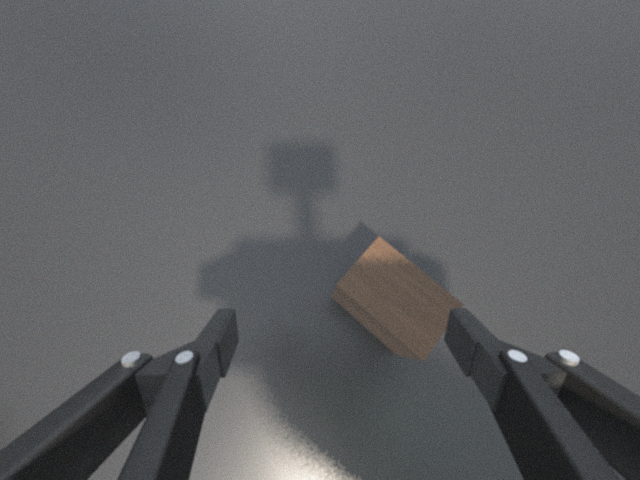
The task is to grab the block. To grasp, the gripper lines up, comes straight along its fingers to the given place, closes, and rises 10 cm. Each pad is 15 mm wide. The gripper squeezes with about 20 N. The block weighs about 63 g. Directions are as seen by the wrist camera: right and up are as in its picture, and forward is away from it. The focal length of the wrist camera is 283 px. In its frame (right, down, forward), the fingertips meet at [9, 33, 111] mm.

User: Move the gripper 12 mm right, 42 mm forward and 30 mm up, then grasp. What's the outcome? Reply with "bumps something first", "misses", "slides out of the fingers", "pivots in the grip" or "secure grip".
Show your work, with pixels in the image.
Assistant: Open fingertips: [282, 245] and [433, 245]
Their height above the table: 54 mm
Way in: clear.
The fingers overlap it by 3 mm from their tips.
They meet a corner or a slope.
That's too steep for friction to hold.
Answer: slides out of the fingers

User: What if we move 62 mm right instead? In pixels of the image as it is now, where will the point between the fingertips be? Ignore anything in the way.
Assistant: [500, 324]

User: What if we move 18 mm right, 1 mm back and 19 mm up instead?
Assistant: [387, 277]
